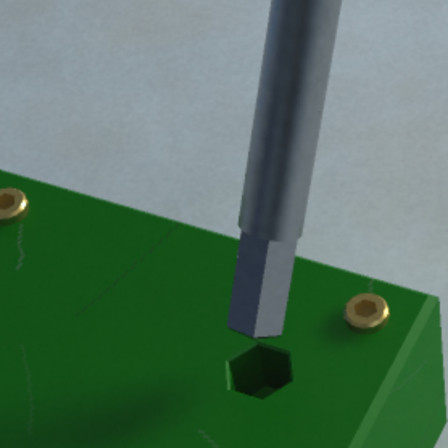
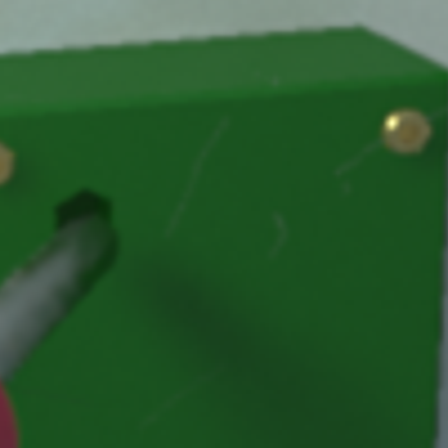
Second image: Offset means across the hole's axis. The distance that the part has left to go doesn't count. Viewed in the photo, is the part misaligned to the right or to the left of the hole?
Left
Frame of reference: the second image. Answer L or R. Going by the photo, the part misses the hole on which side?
L
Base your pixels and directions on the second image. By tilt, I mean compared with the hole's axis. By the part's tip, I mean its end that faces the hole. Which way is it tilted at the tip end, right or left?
right
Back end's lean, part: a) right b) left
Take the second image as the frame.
b
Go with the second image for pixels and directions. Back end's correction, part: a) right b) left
a
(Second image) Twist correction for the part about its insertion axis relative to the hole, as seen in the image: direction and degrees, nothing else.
counterclockwise 6.1°
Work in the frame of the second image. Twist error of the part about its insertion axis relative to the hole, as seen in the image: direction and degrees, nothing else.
clockwise 6.1°
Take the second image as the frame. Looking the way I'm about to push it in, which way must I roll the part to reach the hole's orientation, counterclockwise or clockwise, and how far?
Counterclockwise, 6.1°.
